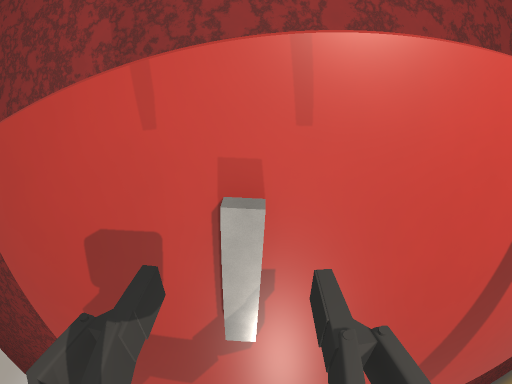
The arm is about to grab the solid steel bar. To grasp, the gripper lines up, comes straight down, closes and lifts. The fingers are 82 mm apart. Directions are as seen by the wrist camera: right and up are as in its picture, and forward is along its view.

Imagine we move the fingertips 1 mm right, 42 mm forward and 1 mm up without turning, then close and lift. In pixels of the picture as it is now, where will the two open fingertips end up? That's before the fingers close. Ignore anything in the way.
(184, 260) and (300, 262)

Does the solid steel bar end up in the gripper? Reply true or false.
true

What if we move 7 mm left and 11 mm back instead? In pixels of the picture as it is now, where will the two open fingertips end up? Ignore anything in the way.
(142, 286) and (303, 293)

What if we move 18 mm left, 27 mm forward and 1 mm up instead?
(150, 264) and (274, 269)

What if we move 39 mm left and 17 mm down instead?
(107, 300) and (238, 315)

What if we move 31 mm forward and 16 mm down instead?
(179, 287) and (300, 290)
